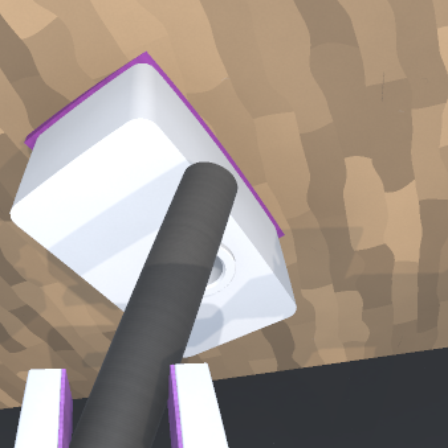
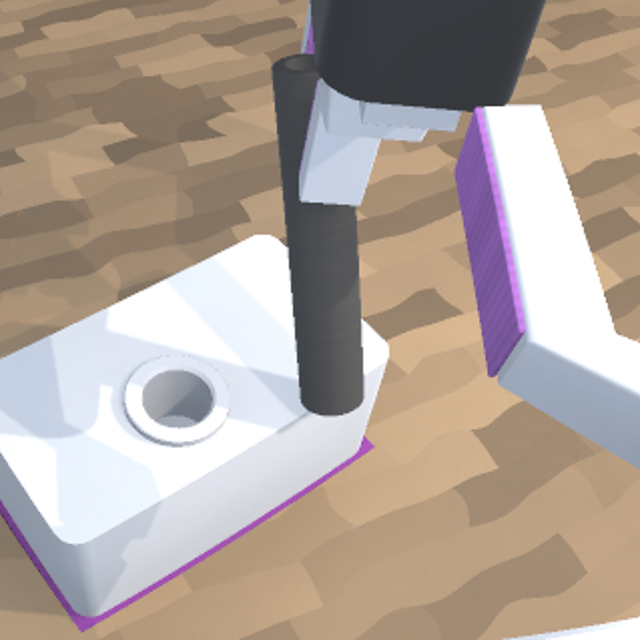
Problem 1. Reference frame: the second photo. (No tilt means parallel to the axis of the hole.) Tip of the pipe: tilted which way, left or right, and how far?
11.7° to the right
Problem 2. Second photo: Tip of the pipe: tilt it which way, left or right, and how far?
11.7° to the left
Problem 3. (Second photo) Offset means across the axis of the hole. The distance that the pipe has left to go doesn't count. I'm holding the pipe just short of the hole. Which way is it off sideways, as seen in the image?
Right.
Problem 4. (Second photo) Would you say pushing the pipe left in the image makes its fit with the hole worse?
No
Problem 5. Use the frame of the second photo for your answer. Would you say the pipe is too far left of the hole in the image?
No
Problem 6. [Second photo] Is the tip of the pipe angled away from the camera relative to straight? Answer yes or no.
no
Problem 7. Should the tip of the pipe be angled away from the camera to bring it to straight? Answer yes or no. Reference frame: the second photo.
yes
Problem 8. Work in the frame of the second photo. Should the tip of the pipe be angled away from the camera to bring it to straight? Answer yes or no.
yes
